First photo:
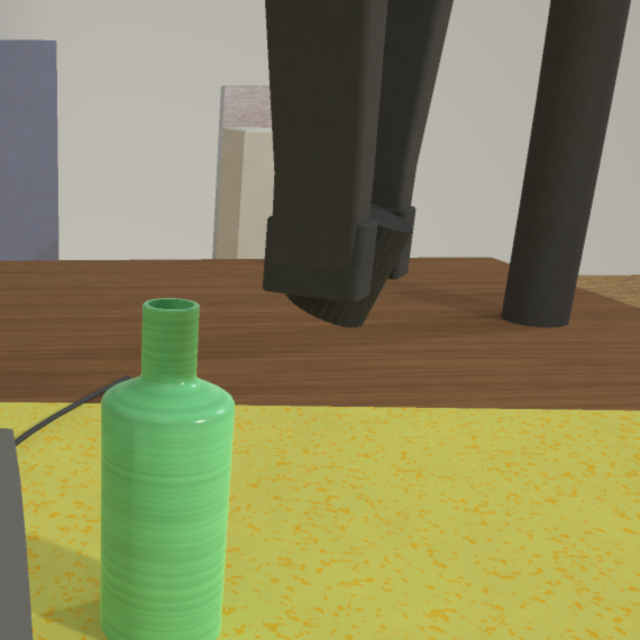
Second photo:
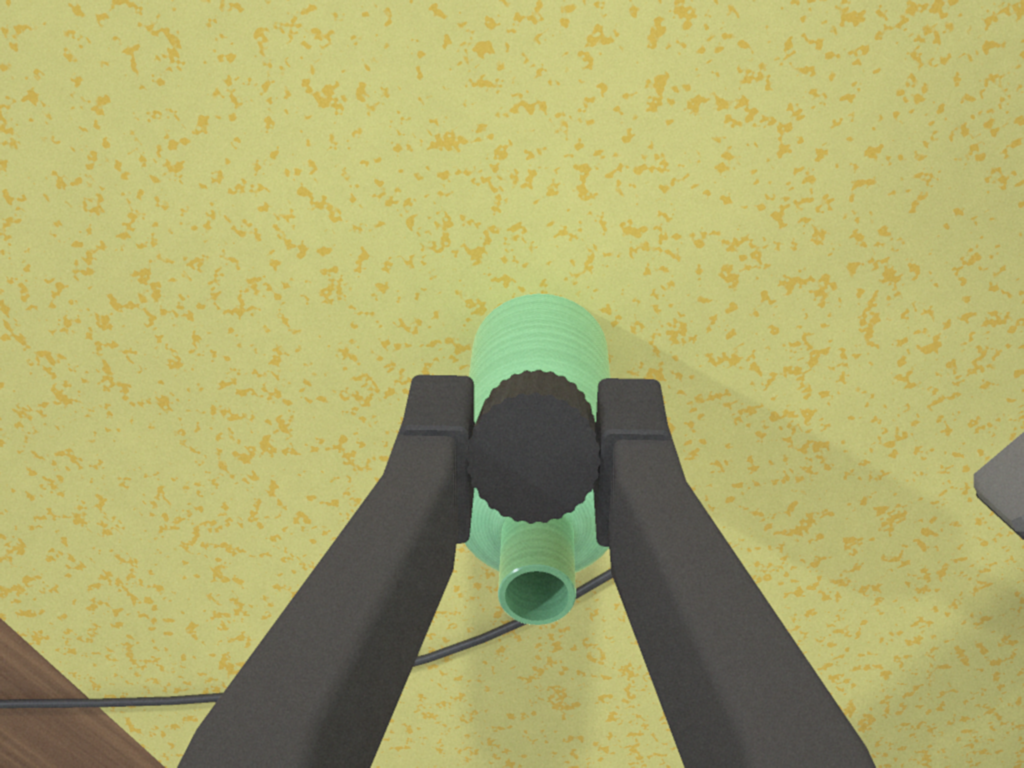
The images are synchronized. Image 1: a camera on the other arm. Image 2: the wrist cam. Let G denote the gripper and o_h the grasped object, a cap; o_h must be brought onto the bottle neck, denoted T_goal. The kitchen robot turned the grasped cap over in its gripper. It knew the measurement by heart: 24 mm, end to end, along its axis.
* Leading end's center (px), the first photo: [324, 306]
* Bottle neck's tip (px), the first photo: [171, 304]
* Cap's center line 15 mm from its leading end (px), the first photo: [352, 249]
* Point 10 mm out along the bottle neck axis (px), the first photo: [172, 266]
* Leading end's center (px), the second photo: [536, 427]
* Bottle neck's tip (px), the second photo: [536, 596]
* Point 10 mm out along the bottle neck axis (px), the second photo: [536, 632]
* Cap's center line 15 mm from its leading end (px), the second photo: [534, 445]
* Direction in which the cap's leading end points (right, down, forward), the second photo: [0.04, -0.15, 0.99]
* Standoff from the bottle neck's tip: 4.8 mm
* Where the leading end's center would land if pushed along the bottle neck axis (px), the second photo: [536, 412]
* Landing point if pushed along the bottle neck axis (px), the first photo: [322, 326]

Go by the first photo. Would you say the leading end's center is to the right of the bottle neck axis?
Yes

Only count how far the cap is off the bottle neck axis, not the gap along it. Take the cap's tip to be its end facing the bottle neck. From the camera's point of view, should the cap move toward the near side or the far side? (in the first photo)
Toward the far side.

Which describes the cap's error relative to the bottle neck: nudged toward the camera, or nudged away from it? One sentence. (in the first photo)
It's nudged toward the camera.

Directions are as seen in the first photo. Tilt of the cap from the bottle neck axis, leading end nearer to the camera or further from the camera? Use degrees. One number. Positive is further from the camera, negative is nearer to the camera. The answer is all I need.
+7.8

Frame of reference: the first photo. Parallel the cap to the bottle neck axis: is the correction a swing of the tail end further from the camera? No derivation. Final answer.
Yes
